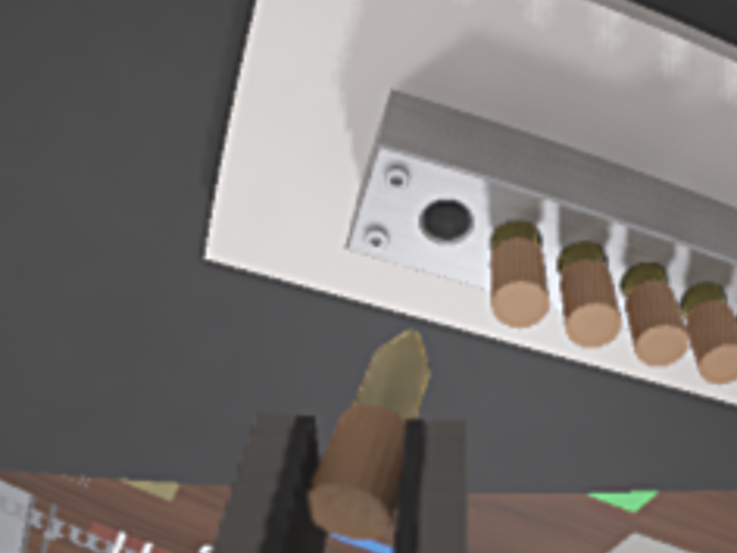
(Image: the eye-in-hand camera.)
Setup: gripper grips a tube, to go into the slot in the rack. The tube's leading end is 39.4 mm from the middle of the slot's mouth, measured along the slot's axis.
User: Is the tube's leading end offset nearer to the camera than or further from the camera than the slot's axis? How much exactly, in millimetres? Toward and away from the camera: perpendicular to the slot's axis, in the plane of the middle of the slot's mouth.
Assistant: 4 mm nearer

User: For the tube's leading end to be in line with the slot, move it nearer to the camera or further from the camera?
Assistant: further

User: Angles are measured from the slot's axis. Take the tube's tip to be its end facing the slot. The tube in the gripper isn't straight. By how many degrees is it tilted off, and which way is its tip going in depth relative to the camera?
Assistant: 1.8°, tip away from the camera

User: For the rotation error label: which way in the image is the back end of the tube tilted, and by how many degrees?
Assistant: Left, 9.5°

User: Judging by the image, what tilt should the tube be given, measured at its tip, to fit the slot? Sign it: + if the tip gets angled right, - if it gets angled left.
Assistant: -9.5°

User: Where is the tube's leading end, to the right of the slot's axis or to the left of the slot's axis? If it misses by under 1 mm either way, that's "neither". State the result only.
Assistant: left

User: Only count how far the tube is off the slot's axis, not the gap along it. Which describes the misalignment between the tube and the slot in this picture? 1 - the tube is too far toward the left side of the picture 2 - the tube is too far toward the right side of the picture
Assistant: 1

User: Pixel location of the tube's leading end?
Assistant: (412, 335)

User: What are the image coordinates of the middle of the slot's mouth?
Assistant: (446, 222)

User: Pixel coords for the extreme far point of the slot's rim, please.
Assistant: (444, 242)

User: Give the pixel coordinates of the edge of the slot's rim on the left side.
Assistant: (422, 220)

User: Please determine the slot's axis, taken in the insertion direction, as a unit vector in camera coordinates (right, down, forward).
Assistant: [0.01, -0.64, 0.77]

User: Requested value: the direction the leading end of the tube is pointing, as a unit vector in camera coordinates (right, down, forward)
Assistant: [0.17, -0.59, 0.79]

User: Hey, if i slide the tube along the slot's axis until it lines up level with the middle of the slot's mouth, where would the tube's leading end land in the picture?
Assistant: (425, 204)

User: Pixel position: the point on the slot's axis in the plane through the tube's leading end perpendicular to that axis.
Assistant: (439, 354)
